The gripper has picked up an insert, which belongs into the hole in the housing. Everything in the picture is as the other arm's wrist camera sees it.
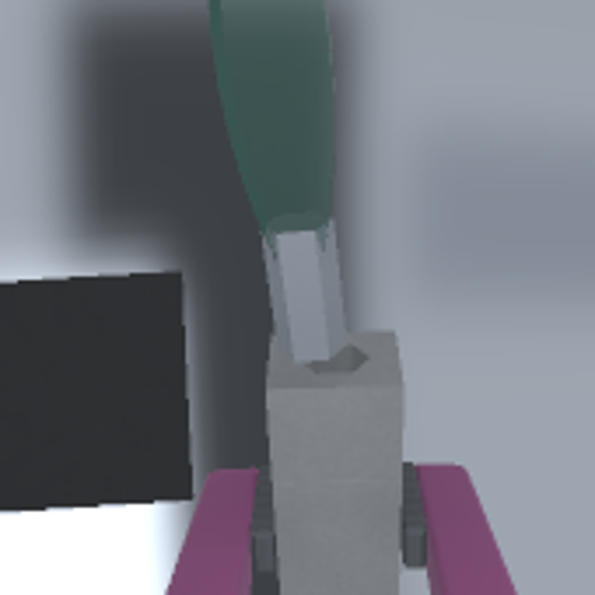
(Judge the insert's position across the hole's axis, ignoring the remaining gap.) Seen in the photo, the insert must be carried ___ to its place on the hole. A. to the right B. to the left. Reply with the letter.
A
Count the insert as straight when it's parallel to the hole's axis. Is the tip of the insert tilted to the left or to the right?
The tip is tilted to the right.
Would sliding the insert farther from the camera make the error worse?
No
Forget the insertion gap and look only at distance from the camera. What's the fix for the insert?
Move it away from the camera.
